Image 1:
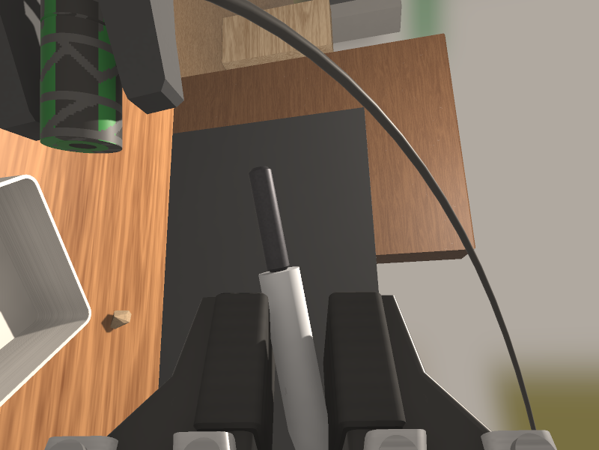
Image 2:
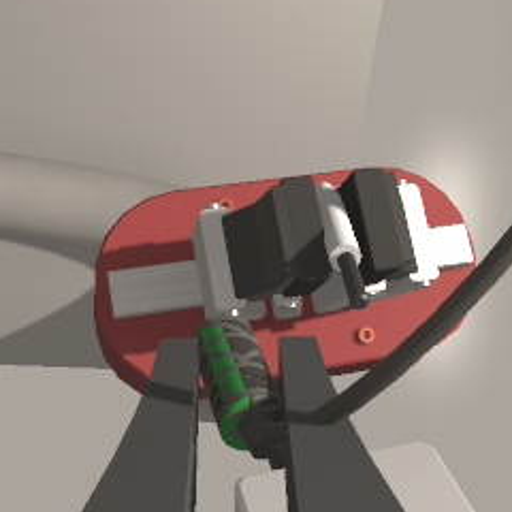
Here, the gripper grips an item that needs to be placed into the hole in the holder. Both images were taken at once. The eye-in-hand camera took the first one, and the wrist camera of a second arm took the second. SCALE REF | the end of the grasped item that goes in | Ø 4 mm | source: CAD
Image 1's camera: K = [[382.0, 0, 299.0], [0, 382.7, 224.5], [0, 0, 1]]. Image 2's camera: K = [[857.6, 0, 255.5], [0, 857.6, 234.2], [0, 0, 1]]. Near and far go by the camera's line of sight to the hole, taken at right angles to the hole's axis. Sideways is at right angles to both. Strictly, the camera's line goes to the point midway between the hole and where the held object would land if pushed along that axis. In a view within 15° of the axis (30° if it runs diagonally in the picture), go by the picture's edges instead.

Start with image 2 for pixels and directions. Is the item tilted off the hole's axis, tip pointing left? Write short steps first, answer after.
Tip at [360, 303]
50 mm back along its center line: [324, 193]
If it were straight, that would be at [290, 197]
The difference has a component of 32.7 px right
At about 3.92 px/mm, that's 32.7 / 3.92 = 8.3 mm
Its back end leans asin(8.3 / 50) = 10° that way, so its tip points left
Answer: yes

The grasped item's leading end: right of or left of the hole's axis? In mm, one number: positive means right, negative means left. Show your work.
Tip at [360, 303], hole at [222, 340]
Gap along the axis ≈ 3.9 mm
Pushed straight in, it lands at [367, 314]
Its miss has a component of 140.6 px right
Scale that way ≈ 5.05 px/mm
Offset = 140.6 / 5.05 = 27.8 mm
Answer: 27.8
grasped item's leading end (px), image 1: [259, 168]
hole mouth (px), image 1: [83, 146]
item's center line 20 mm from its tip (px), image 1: [281, 282]
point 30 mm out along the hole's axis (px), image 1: [82, 323]
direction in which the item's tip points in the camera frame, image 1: [-0.19, -0.98, 0.02]
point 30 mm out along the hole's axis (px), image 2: [192, 263]
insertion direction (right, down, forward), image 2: [0.25, 0.47, -0.84]
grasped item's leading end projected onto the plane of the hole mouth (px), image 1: [258, 145]
